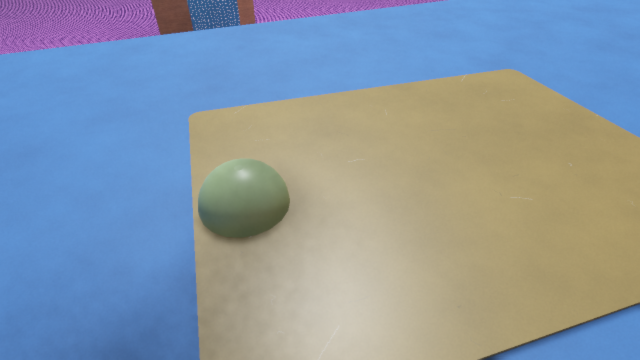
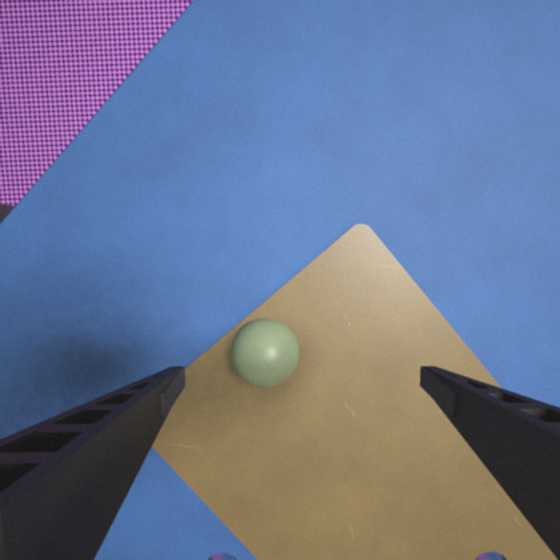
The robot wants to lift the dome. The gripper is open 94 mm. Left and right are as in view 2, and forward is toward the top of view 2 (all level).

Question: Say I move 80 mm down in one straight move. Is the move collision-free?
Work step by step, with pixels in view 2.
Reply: Path of the gripper's tip: (302, 376) to (293, 329)
Height above the table: 107 mm to 27 mm
Nothing is in the way.
Answer: Yes

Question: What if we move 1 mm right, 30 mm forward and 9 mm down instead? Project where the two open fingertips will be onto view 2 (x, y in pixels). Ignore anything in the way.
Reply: (191, 299) and (416, 299)

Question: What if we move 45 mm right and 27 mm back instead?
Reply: (298, 440) and (527, 440)
